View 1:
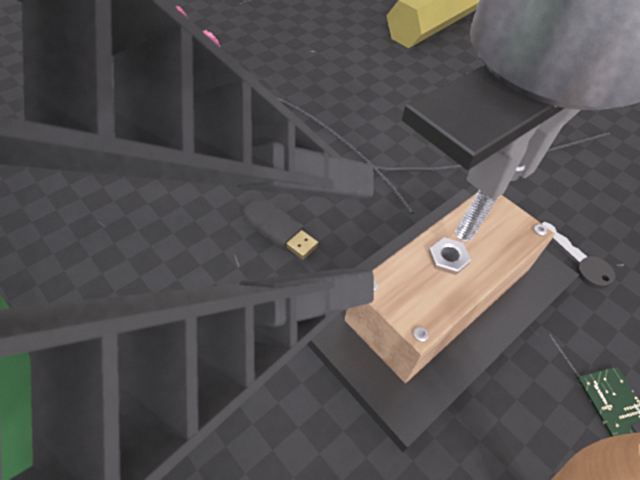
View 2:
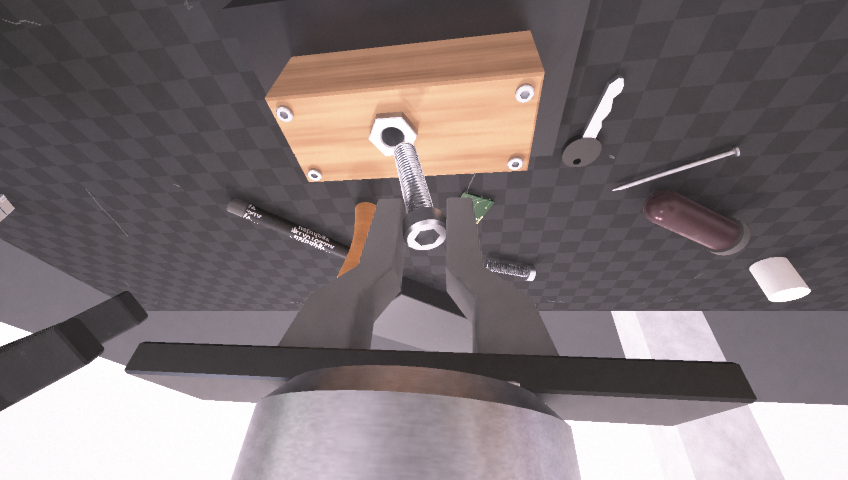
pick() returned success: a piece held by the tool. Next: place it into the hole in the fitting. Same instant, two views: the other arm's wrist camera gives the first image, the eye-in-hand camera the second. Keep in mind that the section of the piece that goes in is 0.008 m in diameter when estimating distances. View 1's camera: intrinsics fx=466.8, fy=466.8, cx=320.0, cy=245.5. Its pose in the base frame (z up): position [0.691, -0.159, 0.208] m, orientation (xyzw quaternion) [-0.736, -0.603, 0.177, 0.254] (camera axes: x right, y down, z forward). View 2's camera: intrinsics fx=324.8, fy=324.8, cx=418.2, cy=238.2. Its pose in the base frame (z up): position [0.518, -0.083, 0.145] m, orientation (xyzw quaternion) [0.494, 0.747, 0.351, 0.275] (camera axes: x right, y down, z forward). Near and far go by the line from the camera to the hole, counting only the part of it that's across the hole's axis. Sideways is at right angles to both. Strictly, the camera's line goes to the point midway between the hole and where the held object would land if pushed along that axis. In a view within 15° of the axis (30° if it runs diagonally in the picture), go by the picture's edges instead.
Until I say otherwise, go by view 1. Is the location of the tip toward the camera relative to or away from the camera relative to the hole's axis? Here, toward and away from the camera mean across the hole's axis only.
Away

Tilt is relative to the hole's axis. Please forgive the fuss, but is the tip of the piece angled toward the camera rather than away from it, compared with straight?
Yes

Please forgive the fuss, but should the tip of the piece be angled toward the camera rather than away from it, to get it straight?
No

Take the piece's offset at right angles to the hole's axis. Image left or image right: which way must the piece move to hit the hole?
Image left

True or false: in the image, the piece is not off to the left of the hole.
True
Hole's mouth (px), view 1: (450, 253)
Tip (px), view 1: (463, 235)
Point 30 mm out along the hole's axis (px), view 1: (472, 208)
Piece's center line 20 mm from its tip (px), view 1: (485, 199)
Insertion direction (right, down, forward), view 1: [-0.05, 0.59, 0.81]
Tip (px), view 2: (404, 150)
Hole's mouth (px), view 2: (392, 138)
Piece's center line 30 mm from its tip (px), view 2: (420, 212)
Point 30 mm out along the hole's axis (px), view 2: (381, 197)
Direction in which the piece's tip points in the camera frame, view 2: [-0.18, -0.76, 0.63]
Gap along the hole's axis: 8.2 mm
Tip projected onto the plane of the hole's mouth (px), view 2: (406, 136)
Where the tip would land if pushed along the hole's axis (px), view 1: (458, 246)
